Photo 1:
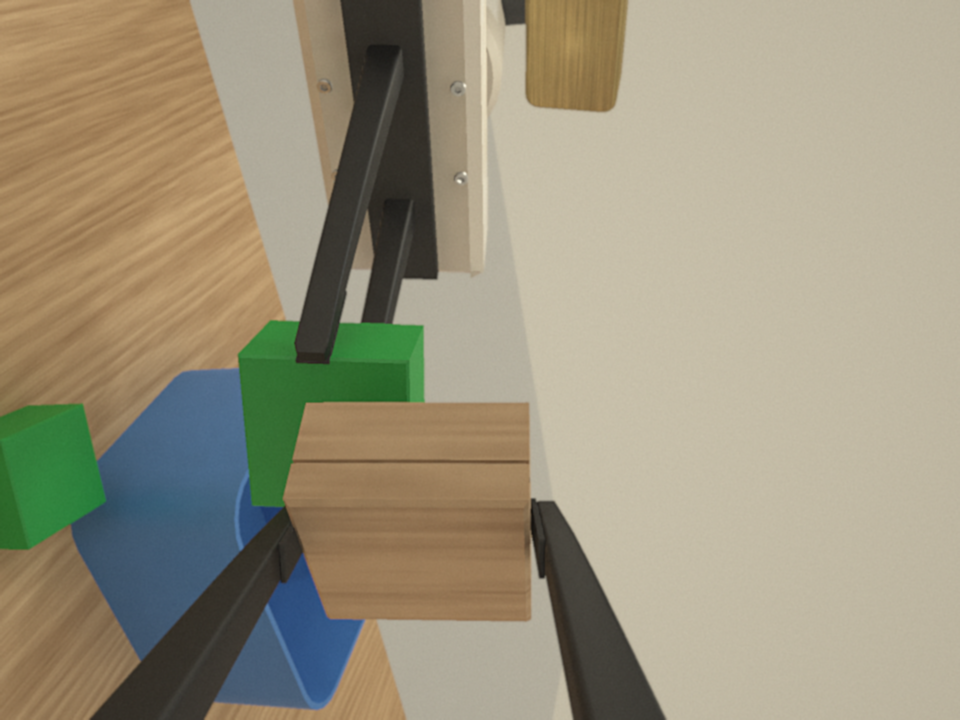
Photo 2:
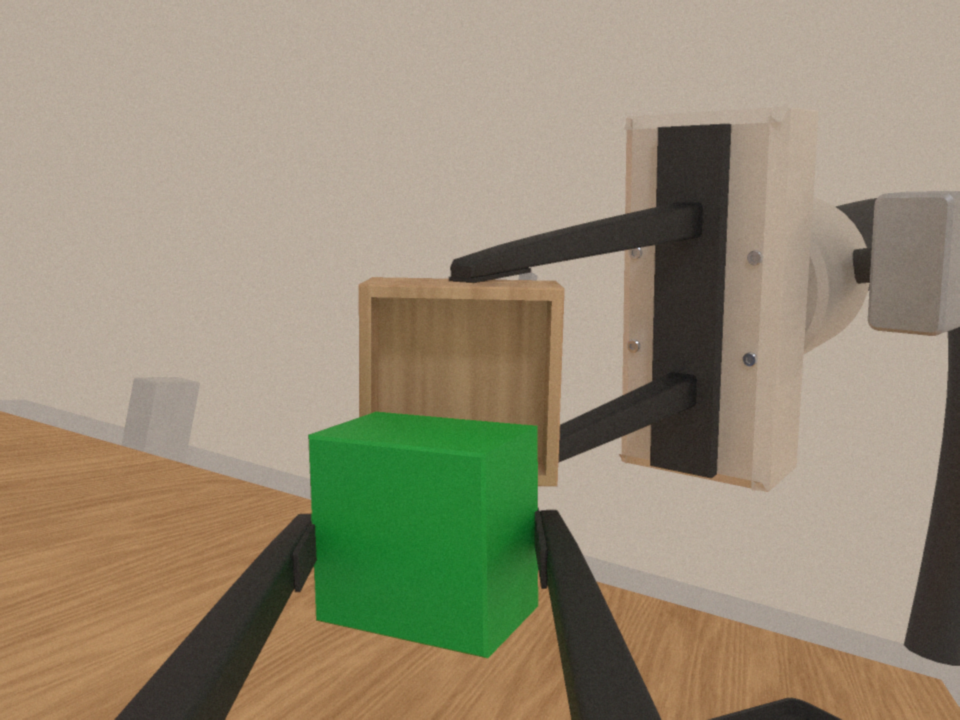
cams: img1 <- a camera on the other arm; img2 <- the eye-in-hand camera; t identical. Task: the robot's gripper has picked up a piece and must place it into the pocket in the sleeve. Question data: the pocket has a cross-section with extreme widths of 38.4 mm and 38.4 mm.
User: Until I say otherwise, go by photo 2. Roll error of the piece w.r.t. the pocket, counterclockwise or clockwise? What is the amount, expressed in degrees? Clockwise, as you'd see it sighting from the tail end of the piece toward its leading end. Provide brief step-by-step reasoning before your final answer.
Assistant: Across its leading end, its midline runs from (454, 420) to (457, 587)
Matched to the pocket, that would run from (457, 420) to (454, 586)
So it's rolled about 2° counterclockwise
Answer: Counterclockwise, 2 degrees
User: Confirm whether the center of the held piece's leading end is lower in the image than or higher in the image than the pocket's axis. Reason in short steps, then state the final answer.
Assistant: Leading end at (456, 505), pocket at (459, 387)
Gap along the axis ≈ 8.8 mm
Pushed straight in, it lands at (457, 491)
Its miss has a component of 104.1 px down in the image
Scale that way ≈ 4.45 px/mm
Offset = 104.1 / 4.45 = 23.4 mm
Answer: Lower
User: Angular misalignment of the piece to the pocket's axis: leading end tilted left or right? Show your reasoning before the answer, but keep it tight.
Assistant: Leading end at (456, 505)
20 mm back along its center line: (407, 535)
If it were straight, that would be at (452, 540)
The difference has a component of 45.6 px left
At about 5.31 px/mm, that's 45.6 / 5.31 = 8.6 mm
Its tail end leans asin(8.6 / 20) = 25° that way, so its leading end points right
Answer: Right
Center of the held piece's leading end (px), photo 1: (326, 437)
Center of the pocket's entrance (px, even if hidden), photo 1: (427, 468)
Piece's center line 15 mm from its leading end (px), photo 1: (341, 409)
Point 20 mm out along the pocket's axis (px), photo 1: (435, 398)
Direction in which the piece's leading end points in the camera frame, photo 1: [-0.07, 0.35, -0.93]
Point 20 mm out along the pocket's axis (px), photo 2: (456, 408)
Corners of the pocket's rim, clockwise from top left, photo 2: (370, 297), (551, 300), (546, 475), (371, 471)
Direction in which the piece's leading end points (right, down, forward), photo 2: [0.43, -0.13, 0.89]
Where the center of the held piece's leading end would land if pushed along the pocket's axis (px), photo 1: (319, 469)
